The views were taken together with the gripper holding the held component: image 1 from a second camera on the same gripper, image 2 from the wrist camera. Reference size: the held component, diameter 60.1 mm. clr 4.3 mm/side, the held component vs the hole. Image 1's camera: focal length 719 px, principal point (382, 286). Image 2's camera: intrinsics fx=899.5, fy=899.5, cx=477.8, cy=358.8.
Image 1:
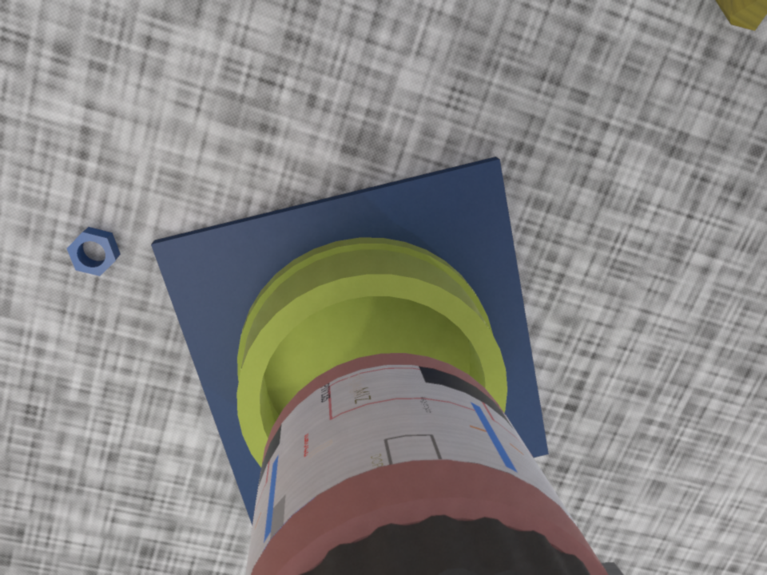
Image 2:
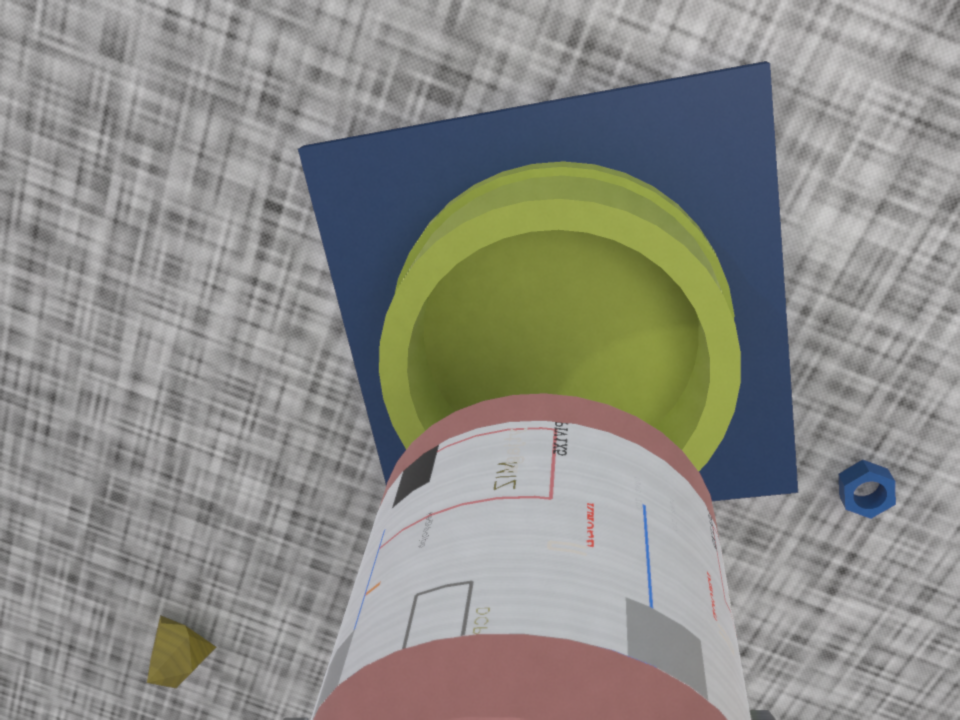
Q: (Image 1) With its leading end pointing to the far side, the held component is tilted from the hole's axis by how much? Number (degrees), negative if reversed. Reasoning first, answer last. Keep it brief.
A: If it were straight, the held component would be seen about 35° from end-on
It's seen about 28° from end-on
Its back end leans 35 - 28 = 7° to the near side, so its leading end points to the far side
So: +7
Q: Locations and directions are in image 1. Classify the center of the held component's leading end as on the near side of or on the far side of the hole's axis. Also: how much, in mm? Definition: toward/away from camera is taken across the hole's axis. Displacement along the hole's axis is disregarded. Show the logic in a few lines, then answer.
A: Image 1: leading end at (390, 471), hole at (374, 401)
Image 2: leading end at (546, 526), hole at (555, 376)
Let g be the gap along the axis, d the offset away from image 1's camera, and s the offset to the right in image 1
s ≈ 0.8 mm
In image 1 it looks 16.5 mm out along the axis: 0.5 g + 0.87 d = 16.5
In image 2 it looks 27.4 mm out along the axis: 0.41 g - 0.9 d + 0.15 s = 27.4
Solving: g = 47.8 mm, d = -8.5 mm
So: 8.5 mm to the near side
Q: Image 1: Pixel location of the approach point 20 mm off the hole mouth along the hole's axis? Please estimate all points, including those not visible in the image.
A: (380, 437)
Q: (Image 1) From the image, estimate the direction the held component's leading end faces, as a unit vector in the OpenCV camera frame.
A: [-0.09, -0.23, 0.97]
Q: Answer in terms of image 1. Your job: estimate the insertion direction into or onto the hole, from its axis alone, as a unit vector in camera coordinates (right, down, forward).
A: [-0.10, -0.34, 0.93]
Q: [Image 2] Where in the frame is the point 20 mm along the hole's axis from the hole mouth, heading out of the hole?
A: (552, 416)
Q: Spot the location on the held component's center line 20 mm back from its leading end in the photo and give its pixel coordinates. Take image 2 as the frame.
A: (540, 607)
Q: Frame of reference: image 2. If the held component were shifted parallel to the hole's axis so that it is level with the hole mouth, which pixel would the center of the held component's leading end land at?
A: (555, 409)
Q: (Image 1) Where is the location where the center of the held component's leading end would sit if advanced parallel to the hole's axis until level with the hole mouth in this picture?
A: (372, 377)
